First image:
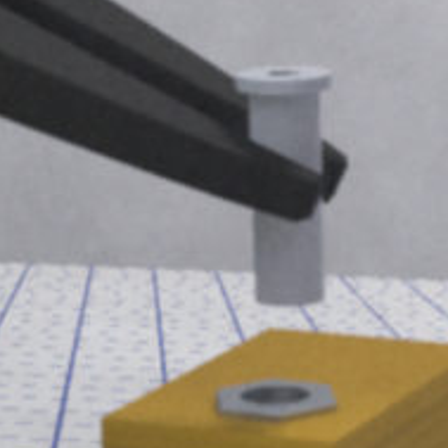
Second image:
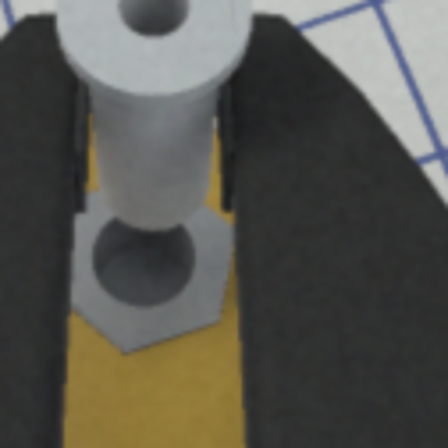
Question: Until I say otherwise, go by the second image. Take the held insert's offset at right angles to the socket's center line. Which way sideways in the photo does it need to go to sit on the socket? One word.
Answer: left
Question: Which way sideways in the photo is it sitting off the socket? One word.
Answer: right
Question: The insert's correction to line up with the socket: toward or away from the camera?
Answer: Toward
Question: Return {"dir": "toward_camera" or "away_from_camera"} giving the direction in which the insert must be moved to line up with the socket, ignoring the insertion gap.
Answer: {"dir": "toward_camera"}
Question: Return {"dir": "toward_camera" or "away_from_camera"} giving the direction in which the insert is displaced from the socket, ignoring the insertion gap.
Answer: {"dir": "away_from_camera"}
